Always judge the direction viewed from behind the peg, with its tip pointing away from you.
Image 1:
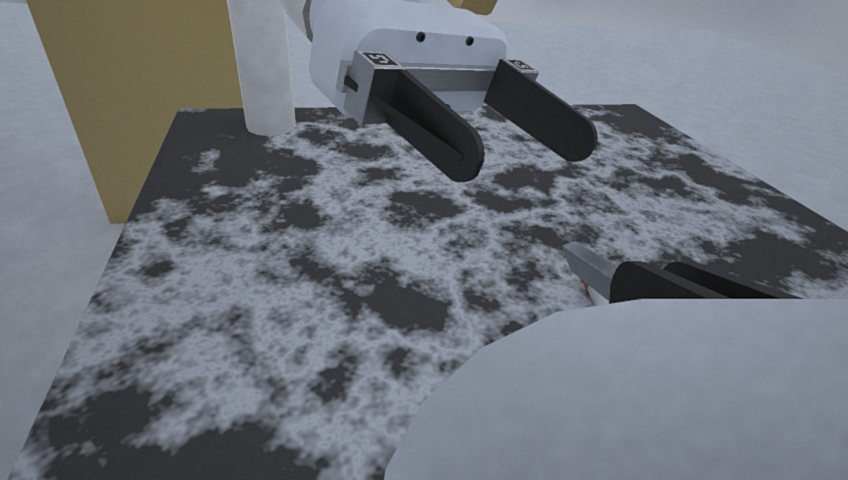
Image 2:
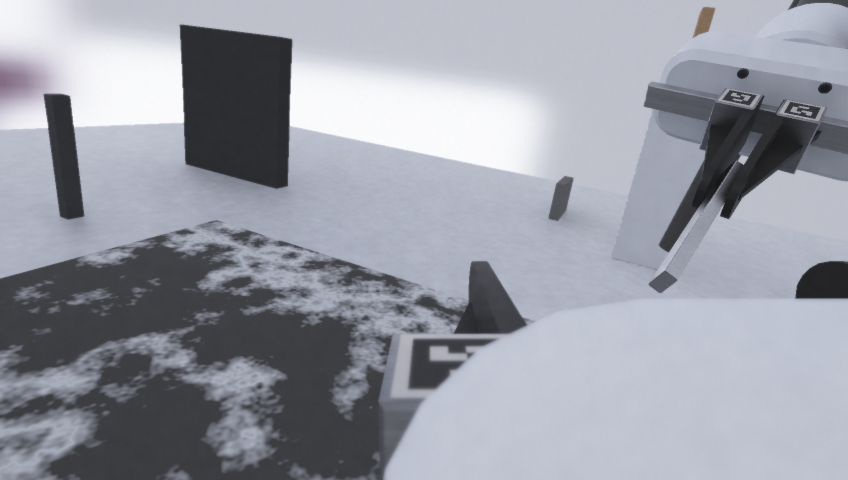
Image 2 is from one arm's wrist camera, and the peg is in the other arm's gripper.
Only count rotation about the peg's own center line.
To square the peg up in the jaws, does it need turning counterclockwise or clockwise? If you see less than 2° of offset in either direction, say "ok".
clockwise
